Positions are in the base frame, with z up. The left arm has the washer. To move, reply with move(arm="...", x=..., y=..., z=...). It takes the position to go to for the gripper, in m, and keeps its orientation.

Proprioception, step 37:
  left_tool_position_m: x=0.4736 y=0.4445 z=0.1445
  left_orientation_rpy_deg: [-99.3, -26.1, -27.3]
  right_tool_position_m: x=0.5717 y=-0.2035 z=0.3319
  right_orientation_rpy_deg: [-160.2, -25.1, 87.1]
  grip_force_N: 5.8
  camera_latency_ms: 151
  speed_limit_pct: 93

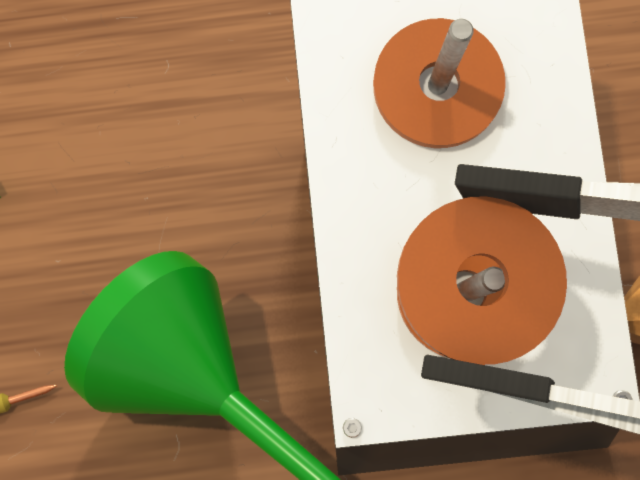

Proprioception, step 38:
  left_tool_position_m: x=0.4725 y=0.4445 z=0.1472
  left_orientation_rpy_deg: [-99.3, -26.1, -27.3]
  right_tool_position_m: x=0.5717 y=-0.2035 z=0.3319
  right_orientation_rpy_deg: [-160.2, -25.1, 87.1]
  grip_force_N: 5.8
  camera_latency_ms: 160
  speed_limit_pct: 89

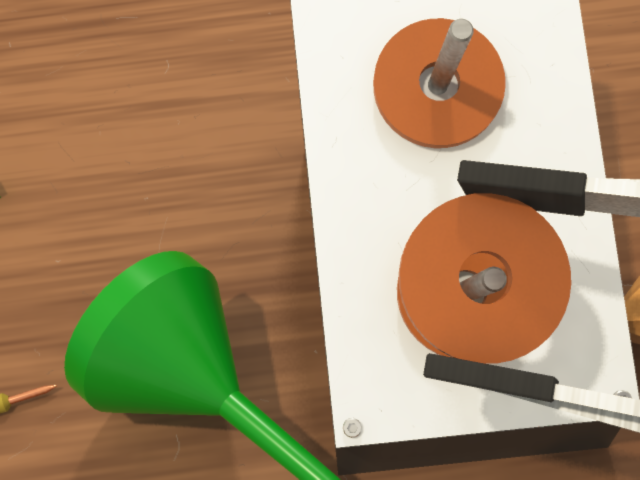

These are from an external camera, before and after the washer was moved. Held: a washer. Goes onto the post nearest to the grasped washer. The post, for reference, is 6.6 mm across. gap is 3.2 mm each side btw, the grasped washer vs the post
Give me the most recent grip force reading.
5.8 N
